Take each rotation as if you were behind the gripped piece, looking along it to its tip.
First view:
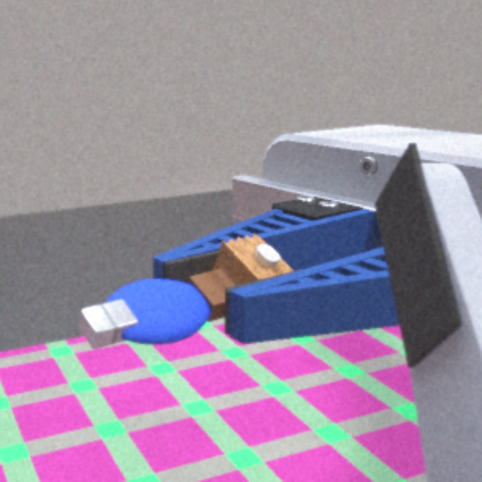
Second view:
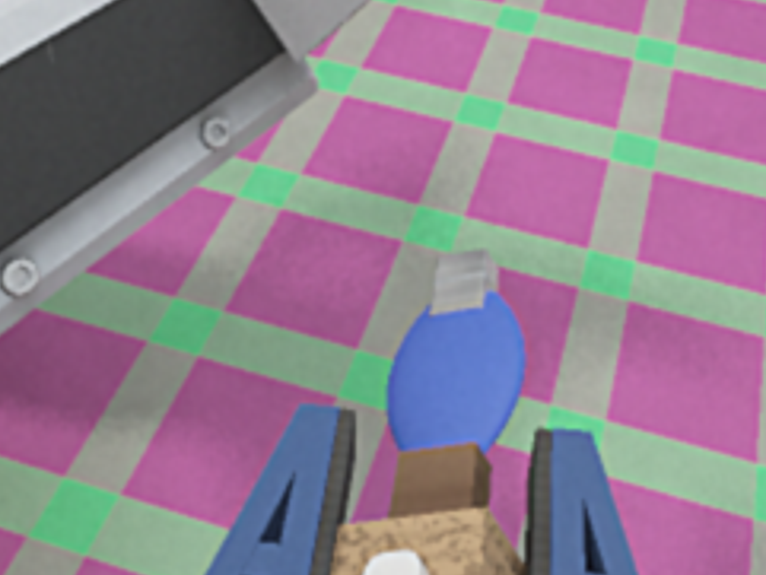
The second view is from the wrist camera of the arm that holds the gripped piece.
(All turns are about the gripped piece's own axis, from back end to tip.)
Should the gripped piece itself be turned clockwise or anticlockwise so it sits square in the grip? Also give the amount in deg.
Clockwise, 25°
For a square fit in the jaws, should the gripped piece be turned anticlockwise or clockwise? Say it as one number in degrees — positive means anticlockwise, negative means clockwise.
-25
